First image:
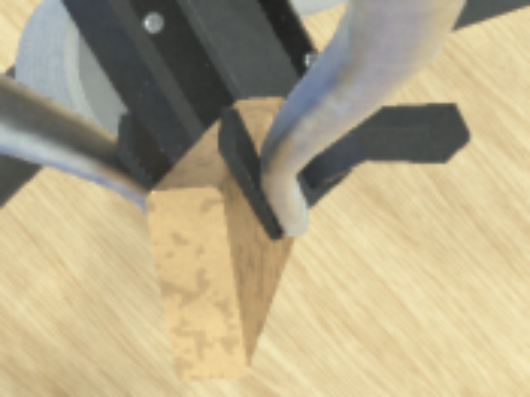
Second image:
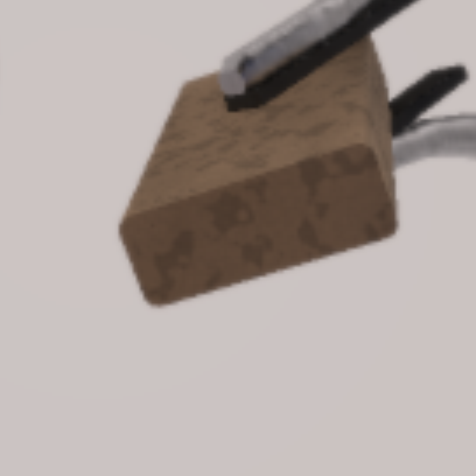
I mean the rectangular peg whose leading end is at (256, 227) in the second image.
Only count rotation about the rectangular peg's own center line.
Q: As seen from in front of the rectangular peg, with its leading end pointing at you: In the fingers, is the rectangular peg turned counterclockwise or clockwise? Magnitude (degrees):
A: Clockwise, 3 degrees
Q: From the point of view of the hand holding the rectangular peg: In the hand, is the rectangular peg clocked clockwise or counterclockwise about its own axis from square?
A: Counterclockwise
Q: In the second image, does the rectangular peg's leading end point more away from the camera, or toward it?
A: Toward
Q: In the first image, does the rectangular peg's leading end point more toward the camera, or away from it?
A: Away
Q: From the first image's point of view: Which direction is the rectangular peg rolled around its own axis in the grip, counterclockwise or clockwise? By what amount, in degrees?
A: Counterclockwise, 3 degrees
